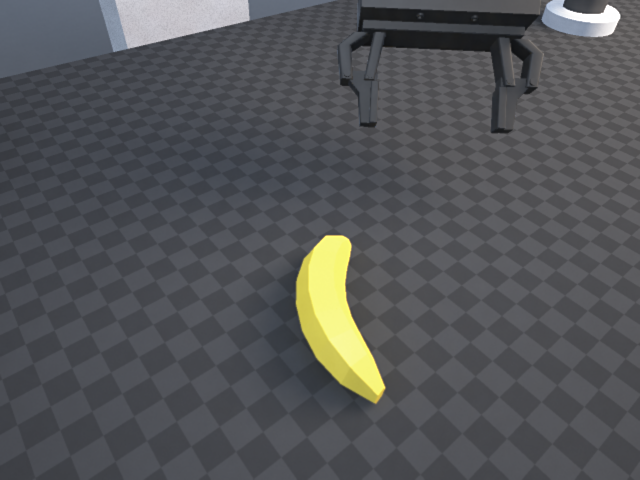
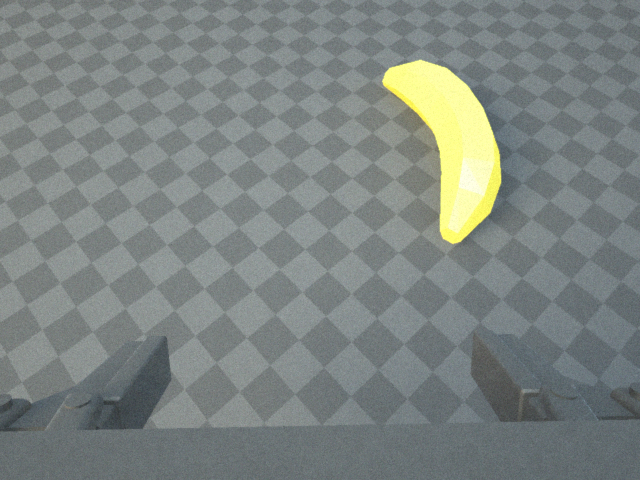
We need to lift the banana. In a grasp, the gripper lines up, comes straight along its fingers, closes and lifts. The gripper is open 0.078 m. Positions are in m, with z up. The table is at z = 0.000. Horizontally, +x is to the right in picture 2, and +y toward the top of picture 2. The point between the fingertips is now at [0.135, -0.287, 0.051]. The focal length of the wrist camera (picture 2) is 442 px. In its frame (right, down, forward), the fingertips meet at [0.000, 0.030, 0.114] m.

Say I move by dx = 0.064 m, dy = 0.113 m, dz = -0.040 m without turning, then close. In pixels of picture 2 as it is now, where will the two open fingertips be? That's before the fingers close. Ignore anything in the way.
[375, 143] and [541, 140]

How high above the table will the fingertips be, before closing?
0.011 m

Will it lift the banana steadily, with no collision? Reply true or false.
true
